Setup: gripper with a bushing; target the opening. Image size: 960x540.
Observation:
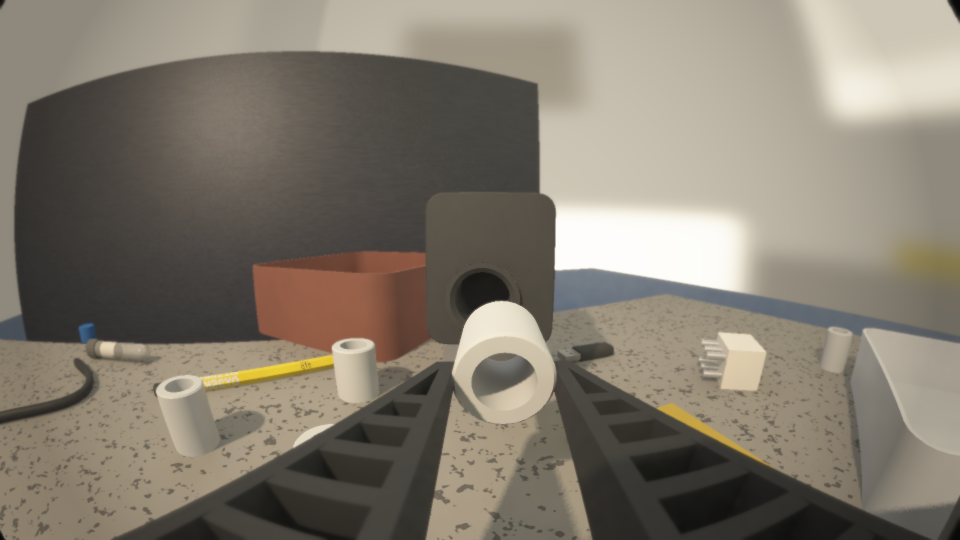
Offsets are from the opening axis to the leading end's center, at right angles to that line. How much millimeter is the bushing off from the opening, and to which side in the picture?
8.4 mm to the right
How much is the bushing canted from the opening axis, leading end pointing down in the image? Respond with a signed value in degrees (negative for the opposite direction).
-1.0
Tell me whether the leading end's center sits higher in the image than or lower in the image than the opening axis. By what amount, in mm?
2.6 mm lower
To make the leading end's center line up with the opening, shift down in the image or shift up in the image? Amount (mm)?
2.6 mm up
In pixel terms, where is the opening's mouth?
(482, 300)
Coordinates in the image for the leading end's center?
(501, 339)
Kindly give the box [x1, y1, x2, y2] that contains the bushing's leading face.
[462, 301, 539, 373]
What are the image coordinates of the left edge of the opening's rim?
(454, 300)
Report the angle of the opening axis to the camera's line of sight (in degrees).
12.8
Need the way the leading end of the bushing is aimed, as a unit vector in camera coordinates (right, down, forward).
[0.04, -0.14, 0.99]
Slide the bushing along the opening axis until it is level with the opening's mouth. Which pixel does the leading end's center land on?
(502, 307)
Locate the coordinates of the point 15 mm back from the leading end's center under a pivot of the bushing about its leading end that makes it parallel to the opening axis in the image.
(500, 357)
